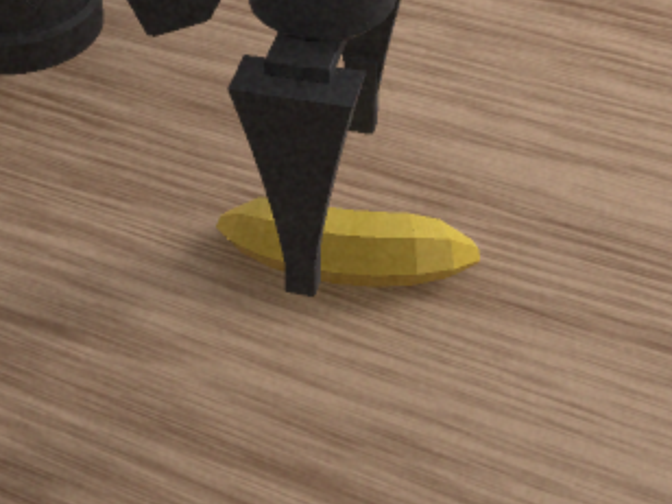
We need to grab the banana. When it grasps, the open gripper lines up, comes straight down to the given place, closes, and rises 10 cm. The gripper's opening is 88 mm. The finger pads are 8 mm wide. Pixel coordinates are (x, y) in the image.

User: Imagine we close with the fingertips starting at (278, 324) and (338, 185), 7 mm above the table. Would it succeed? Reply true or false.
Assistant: true
